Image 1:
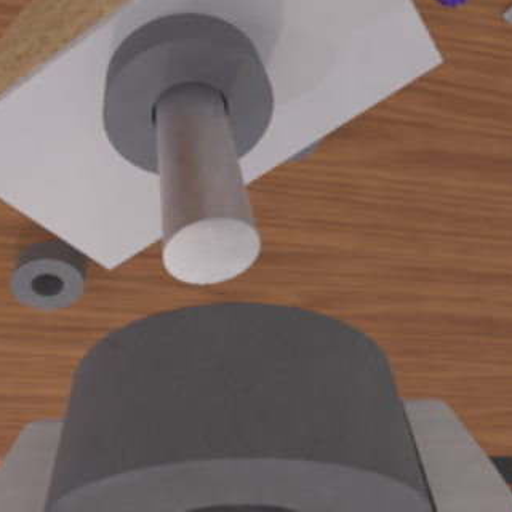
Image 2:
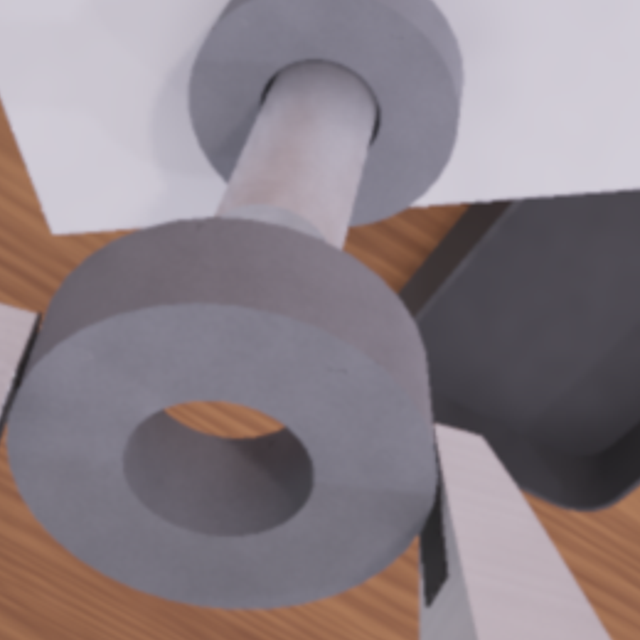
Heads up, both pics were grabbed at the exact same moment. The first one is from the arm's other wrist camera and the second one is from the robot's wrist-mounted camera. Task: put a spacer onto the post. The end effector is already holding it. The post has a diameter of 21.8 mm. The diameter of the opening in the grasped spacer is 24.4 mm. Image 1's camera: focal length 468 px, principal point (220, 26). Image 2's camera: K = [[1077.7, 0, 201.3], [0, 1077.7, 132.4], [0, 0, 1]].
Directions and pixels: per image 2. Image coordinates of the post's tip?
(267, 261)
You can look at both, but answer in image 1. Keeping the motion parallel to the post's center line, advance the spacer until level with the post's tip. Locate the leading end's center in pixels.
(211, 252)
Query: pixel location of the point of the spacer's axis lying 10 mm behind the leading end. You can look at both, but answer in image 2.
(223, 428)
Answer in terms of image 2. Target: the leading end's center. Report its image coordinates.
(229, 375)
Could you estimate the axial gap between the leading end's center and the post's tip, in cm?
2.69
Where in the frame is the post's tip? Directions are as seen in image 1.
(212, 252)
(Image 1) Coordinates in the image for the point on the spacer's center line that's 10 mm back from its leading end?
(235, 465)
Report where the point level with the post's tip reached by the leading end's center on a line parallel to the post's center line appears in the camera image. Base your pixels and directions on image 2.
(269, 261)
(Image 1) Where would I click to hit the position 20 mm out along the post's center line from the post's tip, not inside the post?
(227, 347)
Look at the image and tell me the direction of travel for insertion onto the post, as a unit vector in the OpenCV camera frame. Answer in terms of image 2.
[0.26, -0.49, 0.83]
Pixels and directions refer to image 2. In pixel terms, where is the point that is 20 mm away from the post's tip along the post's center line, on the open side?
(239, 342)
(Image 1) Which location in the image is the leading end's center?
(232, 389)
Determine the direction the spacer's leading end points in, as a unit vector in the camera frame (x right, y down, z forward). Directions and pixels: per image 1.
[-0.01, -0.51, 0.86]
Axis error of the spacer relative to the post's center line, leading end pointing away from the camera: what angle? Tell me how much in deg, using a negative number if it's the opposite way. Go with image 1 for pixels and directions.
-2
